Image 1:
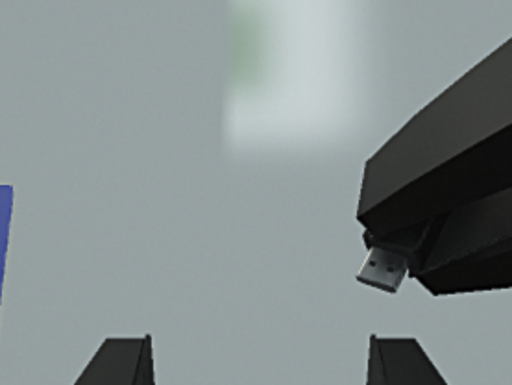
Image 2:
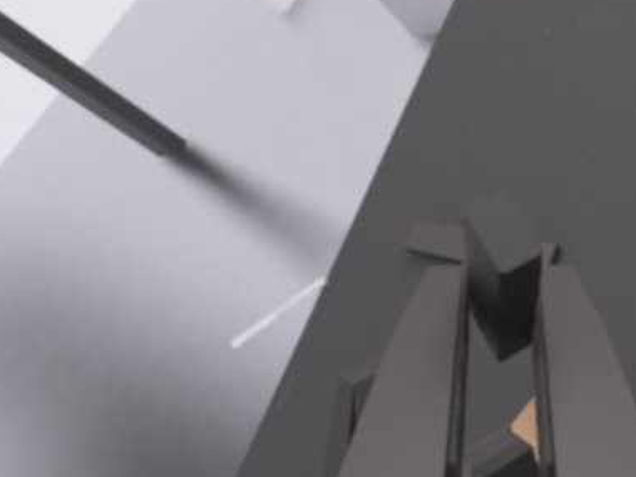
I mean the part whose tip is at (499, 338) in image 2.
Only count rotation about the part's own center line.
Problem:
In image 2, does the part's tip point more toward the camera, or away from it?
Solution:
Away
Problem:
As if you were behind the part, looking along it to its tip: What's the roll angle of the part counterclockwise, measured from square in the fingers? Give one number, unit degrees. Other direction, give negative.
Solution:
+30
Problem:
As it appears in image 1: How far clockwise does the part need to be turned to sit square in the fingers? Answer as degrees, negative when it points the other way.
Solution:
-30
